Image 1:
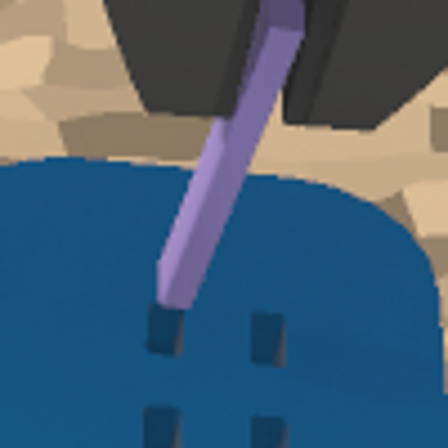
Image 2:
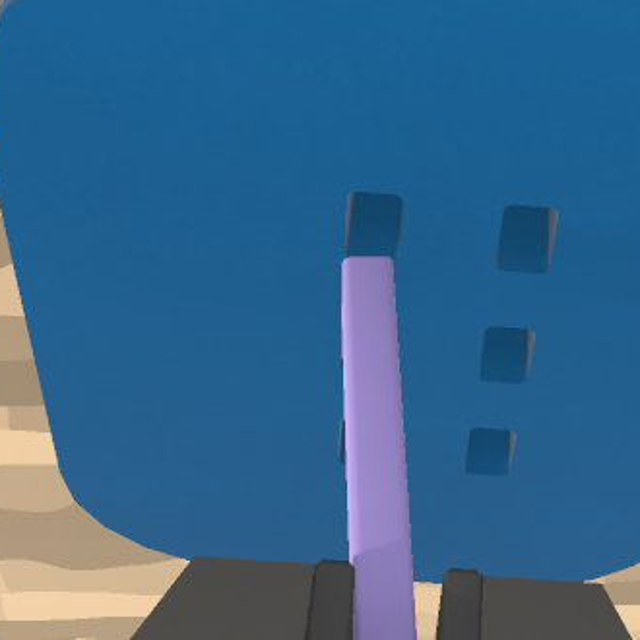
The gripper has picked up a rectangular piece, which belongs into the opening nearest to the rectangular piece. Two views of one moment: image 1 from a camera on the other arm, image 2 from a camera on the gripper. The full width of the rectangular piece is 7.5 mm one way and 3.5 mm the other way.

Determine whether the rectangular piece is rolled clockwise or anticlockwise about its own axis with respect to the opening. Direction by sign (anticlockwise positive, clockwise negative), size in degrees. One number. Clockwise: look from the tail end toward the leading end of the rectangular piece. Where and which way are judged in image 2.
1
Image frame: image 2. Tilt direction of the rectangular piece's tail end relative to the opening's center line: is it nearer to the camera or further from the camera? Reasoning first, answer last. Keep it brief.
If it were straight, the rectangular piece would be seen about 54° from end-on
It's seen about 50° from end-on
Its tail end leans 54 - 50 = 4° nearer to the camera, so its leading end points further from the camera
=> Nearer
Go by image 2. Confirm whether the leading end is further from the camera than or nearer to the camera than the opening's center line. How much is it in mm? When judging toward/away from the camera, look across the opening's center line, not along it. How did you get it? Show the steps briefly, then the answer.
Image 2: leading end at [366, 291], opening at [373, 227]
Image 1: leading end at [175, 284], opening at [165, 328]
Let g be the gap along the axis, d the offset away from image 2's camera, and s the offset to the right in image 2
s ≈ 0.0 mm
In image 2 it looks 4.6 mm out along the axis: 0.78 g + 0.62 d = 4.6
In image 1 it looks 5.0 mm out along the axis: 0.69 g - 0.72 d + 0.08 s = 5.0
Solving: g = 6.5 mm, d = -0.7 mm
=> 0.7 mm nearer
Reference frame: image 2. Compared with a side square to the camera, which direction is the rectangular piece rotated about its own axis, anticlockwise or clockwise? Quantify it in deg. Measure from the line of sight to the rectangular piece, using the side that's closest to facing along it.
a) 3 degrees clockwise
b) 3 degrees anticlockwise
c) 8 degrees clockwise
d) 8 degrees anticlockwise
a
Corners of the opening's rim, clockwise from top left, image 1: [148, 300], [184, 304], [183, 357], [146, 353]
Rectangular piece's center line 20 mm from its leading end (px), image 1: [230, 147]
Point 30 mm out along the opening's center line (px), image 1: [211, 131]
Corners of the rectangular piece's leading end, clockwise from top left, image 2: [342, 257], [393, 256], [389, 322], [341, 324]
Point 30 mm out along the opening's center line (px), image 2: [331, 603]
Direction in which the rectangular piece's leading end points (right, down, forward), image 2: [-0.10, -0.69, 0.71]
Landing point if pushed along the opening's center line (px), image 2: [374, 221]
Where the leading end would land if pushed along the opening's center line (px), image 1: [166, 323]
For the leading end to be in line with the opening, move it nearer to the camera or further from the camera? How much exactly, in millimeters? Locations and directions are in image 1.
0.8 mm nearer
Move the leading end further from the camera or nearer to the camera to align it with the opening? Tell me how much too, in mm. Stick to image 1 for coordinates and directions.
0.8 mm nearer
